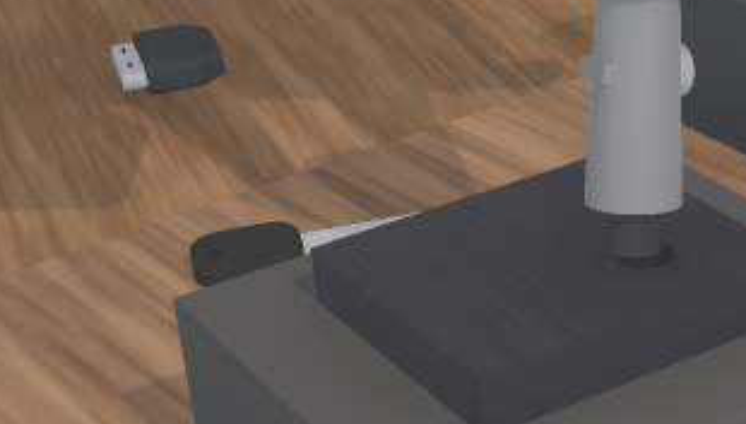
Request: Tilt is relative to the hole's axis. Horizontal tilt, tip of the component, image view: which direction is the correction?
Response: Right
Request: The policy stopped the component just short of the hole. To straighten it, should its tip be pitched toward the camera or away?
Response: Its tip should be pitched away from the camera.
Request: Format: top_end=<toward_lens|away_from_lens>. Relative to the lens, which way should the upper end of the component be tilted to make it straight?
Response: top_end=toward_lens
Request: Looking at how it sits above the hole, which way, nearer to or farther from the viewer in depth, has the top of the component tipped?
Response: Away from the viewer
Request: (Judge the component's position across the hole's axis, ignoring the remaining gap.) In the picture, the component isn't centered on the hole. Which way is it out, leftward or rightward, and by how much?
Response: Leftward, 2.4 mm
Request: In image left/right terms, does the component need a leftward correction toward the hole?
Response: No
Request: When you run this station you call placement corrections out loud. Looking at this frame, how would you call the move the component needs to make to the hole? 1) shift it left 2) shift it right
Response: 2
